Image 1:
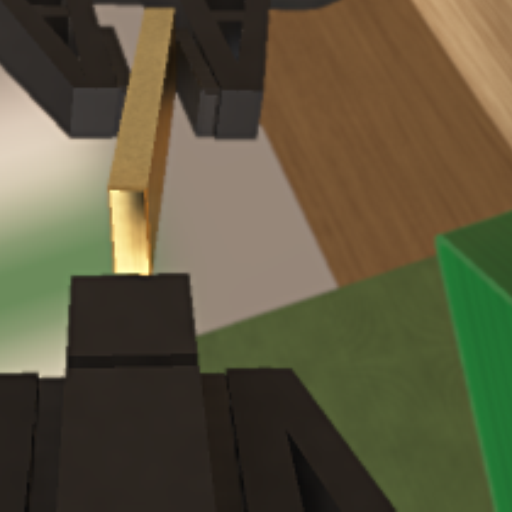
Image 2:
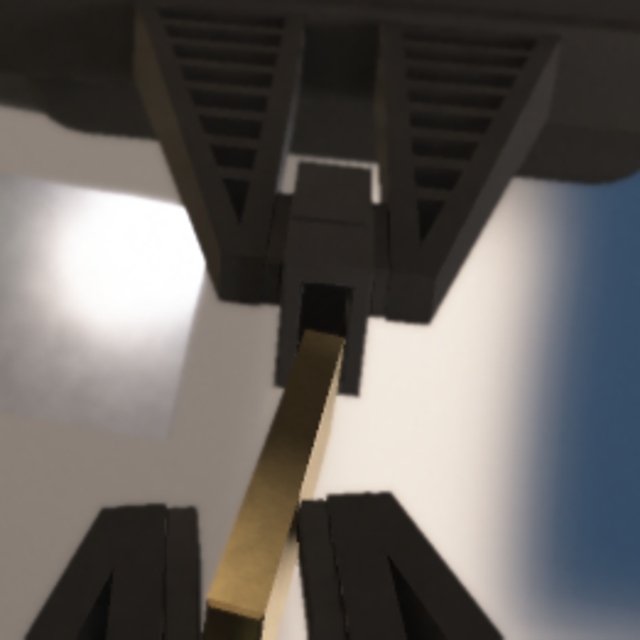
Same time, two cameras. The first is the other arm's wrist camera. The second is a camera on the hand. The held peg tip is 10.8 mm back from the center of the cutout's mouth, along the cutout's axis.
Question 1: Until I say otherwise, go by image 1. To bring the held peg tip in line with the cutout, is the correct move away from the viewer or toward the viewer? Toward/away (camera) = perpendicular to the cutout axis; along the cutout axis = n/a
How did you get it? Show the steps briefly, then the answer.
Image 1: tip at [129, 232], cutout at [131, 351]
Image 2: tip at [318, 379], cutout at [322, 332]
Let g be the gap along the axis, d the offset away from image 1's camera, and s the offset to the right in image 1
s ≈ 0.1 mm
In image 1 it looks 8.7 mm out along the axis: 0.63 g - 0.77 d = 8.7
In image 2 it looks 3.6 mm out along the axis: 0.53 g + 0.85 d - 0.03 s = 3.6
Solving: g = 10.8 mm, d = -2.5 mm
Answer: away

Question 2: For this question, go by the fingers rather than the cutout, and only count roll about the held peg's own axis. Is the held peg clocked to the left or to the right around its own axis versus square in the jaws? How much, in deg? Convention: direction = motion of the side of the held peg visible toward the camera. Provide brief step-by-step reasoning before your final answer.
Across its tip, its midline runs from [110, 232] to [149, 233]
Square in the fingers, that would run from [110, 229] to [149, 236]
So it's rolled about 9° to the left
Answer: 9° left

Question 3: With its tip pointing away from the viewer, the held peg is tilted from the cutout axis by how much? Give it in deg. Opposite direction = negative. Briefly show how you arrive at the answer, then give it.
Tip at [129, 232]
30 mm back along its center line: [160, 48]
If it were straight, that would be at [125, 68]
The difference has a component of 20.0 px toward the viewer
At about 8.8 px/mm, that's 20.0 / 8.8 = 2.3 mm
Its rear end leans asin(2.3 / 30) = 4° that way, so its tip points away from the viewer
Answer: 4

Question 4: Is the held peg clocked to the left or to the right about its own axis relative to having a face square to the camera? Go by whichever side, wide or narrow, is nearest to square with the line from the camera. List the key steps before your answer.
Across its tip, its midline runs from [110, 232] to [149, 233]
Square to the camera, that would run from [110, 229] to [149, 236]
So it's rolled about 11° to the left
Answer: left

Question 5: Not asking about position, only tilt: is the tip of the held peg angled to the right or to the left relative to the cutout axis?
left

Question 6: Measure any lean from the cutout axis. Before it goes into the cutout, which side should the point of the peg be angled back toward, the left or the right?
It should be angled back toward the right.
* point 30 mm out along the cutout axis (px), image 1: [126, 139]
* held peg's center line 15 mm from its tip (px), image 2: [284, 491]
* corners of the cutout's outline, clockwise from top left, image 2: [302, 282], [351, 288], [341, 380], [294, 374]
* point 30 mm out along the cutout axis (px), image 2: [305, 587]
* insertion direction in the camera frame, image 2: [0.14, -0.31, 0.94]
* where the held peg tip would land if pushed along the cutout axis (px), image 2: [323, 308]
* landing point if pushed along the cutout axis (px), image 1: [132, 323]
